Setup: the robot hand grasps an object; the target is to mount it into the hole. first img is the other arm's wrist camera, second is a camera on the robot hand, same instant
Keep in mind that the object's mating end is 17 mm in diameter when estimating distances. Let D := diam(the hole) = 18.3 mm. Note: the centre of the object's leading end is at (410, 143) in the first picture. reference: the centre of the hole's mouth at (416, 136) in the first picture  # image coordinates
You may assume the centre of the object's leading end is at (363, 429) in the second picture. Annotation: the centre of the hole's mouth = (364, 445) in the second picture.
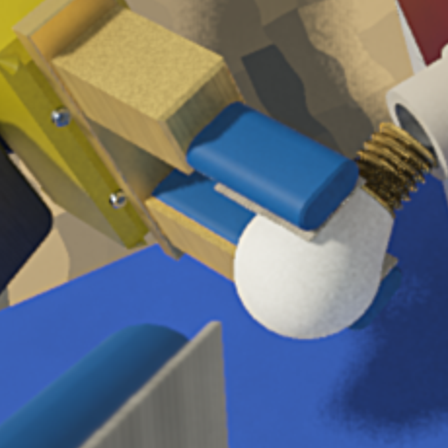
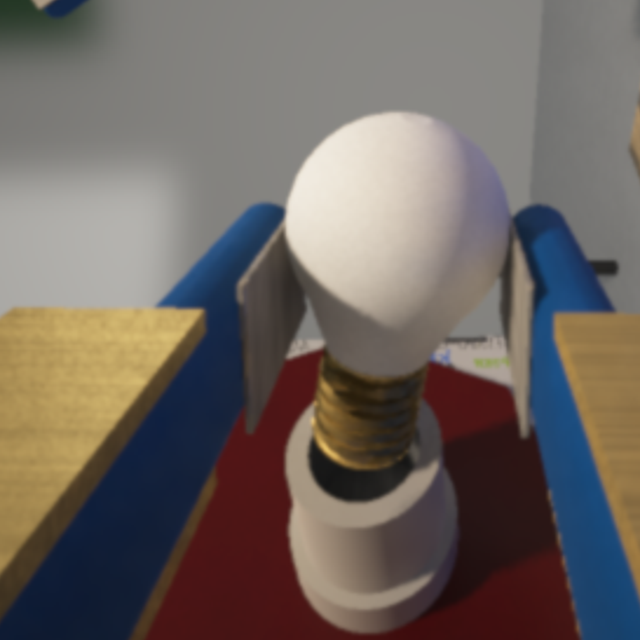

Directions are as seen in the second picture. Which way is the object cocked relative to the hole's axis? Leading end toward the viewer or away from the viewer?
Toward
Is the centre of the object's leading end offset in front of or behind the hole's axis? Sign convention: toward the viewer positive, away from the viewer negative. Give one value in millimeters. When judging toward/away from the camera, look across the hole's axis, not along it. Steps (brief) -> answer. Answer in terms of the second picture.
The second picture: leading end at (363, 429), hole at (364, 445)
The first picture: leading end at (410, 143), hole at (416, 136)
Let g be the gap along the axis, d the offset away from the second picture's camera, and s the offset to the right in the second picture
s ≈ 0.2 mm
In the second picture it looks 2.2 mm out along the axis: 0.58 g + 0.82 d = 2.2
In the first picture it looks 2.3 mm out along the axis: 0.97 g - 0.2 d + 0.15 s = 2.3
Solving: g = 2.5 mm, d = 0.9 mm
Answer: -0.9
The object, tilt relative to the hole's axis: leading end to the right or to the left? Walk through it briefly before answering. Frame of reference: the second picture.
Leading end at (363, 429)
50 mm back along its center line: (413, 139)
If it were straight, that would be at (325, 169)
The difference has a component of 96.3 px to the right
At about 7.47 px/mm, that's 96.3 / 7.47 = 12.9 mm
Its rear end leans asin(12.9 / 50) = 15° that way, so its leading end points to the left
Answer: Left
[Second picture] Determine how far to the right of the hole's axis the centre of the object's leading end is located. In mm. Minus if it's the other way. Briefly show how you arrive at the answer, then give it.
Leading end at (363, 429), hole at (364, 445)
Gap along the axis ≈ 2.5 mm
Pushed straight in, it lands at (364, 439)
Its miss has a component of 1.1 px to the right
Scale that way ≈ 6.25 px/mm
Offset = 1.1 / 6.25 = 0.2 mm
Answer: 0.2
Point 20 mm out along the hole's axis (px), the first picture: (345, 180)
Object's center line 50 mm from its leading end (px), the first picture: (270, 312)
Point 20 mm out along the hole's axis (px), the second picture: (351, 358)
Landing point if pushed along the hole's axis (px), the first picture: (418, 138)
